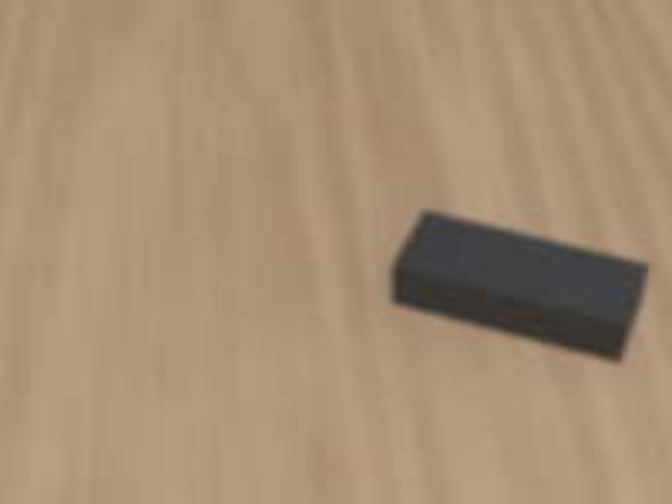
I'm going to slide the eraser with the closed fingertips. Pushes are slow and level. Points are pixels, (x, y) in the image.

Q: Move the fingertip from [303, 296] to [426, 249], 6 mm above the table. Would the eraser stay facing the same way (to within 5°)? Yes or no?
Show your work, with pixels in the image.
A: In the image, it goes mostly right.
The center of mass is at [519, 284].
The push's line passes above the center of mass.
Pushing right, above the center of mass, turns it clockwise.
Answer: No
